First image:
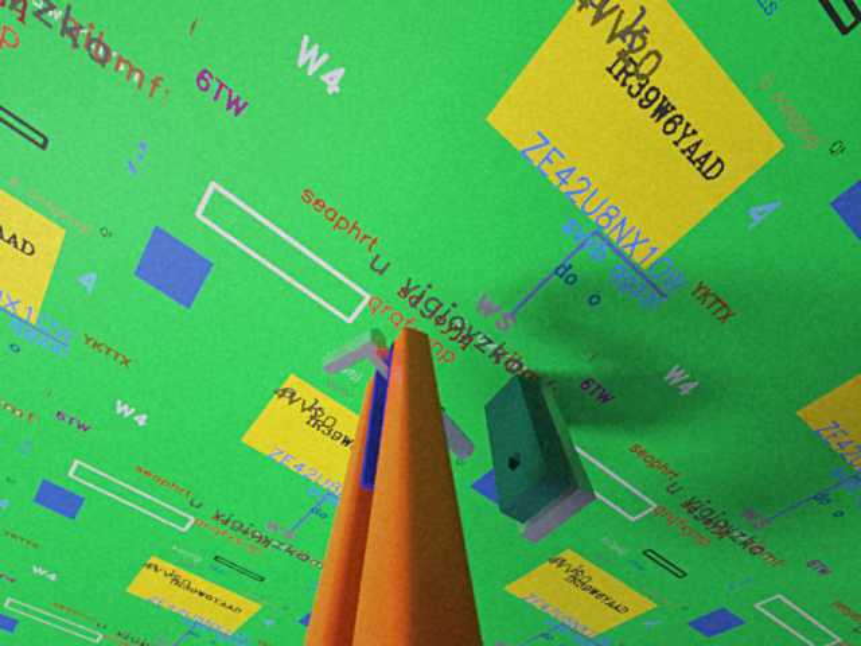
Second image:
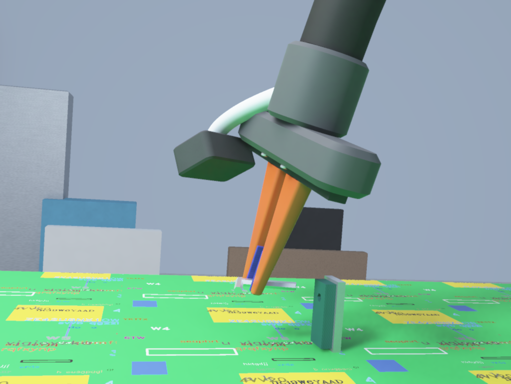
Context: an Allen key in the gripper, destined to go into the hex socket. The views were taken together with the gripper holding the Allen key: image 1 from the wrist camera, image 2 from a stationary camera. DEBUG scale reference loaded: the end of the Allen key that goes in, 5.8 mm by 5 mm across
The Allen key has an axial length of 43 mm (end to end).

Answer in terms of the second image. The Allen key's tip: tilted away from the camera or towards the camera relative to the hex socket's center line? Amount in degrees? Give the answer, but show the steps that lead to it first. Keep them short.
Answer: If it were straight, the Allen key would be seen about 69° from end-on
It's seen about 88° from end-on
Its tail end leans 88 - 69 = 19° away from the camera, so its tip points towards the camera
Answer: 19° towards
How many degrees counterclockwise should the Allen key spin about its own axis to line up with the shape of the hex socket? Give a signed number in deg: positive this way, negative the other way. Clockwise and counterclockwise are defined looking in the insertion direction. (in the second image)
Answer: 13
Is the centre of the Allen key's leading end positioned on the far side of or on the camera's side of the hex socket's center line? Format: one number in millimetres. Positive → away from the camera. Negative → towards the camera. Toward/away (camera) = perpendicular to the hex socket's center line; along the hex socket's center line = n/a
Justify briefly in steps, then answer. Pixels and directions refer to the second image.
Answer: The second image: tip at [296, 286], hex socket at [319, 297]
The first image: tip at [467, 451], hex socket at [514, 460]
Let g be the gap along the axis, d the offset away from the second image's camera, and s the offset downward in the second image
s ≈ -7.9 mm
In the second image it looks 16.1 mm out along the axis: 0.92 g + 0.4 d = 16.1
In the first image it looks 4.2 mm across the axis (down is positive): -0.93 d - 0.37 s = 4.2
Solving: g = 18.1 mm, d = -1.4 mm
Answer: -1.4
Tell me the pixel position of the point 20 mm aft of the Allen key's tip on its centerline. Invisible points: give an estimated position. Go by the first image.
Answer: [421, 401]
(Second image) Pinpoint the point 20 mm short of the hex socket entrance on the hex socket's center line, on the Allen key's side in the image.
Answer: [293, 297]
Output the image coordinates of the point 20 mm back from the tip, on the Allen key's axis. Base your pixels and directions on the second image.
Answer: [267, 284]
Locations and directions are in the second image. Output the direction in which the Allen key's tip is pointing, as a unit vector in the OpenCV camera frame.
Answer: [1.00, 0.07, -0.04]
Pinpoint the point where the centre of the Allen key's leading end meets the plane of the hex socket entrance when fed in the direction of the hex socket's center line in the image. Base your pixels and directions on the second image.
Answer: [319, 286]
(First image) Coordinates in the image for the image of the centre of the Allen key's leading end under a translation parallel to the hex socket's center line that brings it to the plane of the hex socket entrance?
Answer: [520, 481]
